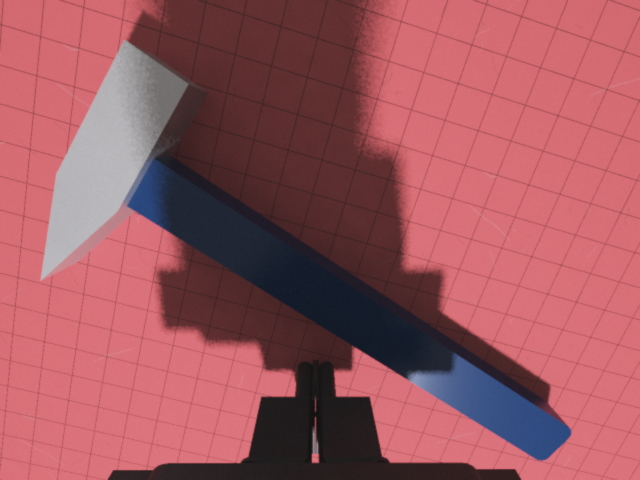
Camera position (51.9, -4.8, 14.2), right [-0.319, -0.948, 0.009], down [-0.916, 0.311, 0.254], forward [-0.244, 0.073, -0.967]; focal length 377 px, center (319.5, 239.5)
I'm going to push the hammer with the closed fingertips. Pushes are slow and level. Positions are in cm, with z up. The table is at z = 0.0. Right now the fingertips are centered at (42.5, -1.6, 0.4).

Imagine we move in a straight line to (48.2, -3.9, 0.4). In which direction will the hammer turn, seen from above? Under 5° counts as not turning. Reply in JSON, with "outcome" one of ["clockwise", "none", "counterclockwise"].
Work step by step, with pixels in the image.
The push goes from (315, 384) to (325, 243).
In the image, it goes mostly up.
The center of mass is at (159, 180). Projected to the push's height, it's at (166, 178).
The push's line passes right of the center of mass.
Pushing up, right of the center of mass, turns it counterclockwise.
Answer: {"outcome": "counterclockwise"}
